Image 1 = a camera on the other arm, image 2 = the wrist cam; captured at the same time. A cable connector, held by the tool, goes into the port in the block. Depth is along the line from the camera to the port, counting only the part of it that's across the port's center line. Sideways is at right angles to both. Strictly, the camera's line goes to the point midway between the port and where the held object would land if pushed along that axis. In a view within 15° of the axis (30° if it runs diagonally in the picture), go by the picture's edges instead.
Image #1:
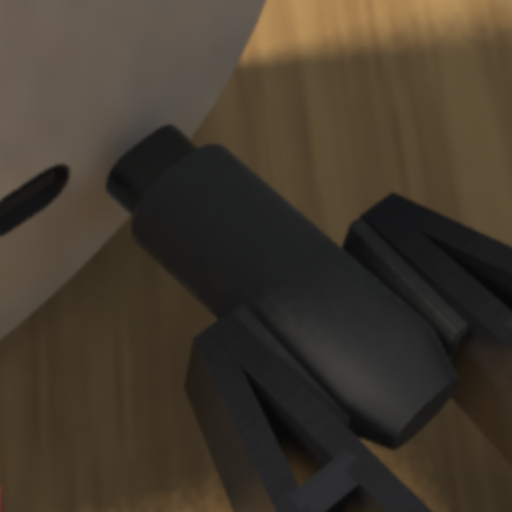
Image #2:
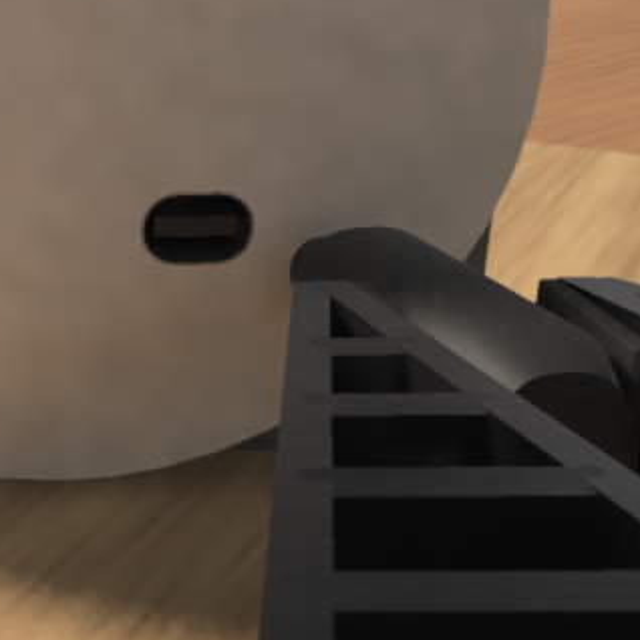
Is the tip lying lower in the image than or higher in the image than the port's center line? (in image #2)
lower
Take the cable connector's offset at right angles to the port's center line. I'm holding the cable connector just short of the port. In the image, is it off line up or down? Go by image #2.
down
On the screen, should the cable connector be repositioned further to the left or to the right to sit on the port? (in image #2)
It should be repositioned further to the left.
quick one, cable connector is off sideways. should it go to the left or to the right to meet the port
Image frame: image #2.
to the left
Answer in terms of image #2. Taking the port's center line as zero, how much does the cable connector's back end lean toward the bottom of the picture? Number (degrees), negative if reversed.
-4
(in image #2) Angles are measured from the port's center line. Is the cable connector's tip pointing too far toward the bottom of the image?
Yes
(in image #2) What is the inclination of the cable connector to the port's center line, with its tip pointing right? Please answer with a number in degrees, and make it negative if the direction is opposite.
-3
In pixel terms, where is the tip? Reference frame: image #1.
(140,158)
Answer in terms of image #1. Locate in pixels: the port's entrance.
(26,201)
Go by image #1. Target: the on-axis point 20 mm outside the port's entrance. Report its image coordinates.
(138,328)
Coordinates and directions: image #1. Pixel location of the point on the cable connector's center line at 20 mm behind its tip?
(260,266)
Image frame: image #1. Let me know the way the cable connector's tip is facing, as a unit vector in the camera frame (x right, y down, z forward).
[-0.66, -0.63, 0.41]
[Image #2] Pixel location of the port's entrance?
(197,228)
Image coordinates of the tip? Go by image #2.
(340,267)
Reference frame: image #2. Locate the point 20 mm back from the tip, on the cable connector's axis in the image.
(421,324)
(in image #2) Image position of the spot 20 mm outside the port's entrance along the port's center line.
(245,291)
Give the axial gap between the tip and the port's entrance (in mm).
2
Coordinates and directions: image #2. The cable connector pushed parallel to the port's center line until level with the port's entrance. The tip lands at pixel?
(335,263)
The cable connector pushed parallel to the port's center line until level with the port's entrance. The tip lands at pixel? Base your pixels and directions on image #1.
(132,150)
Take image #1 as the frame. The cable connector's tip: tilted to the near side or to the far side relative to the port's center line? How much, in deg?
2° to the far side
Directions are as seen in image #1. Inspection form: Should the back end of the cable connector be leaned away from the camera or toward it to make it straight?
The back end should be leaned 2° away from the camera.
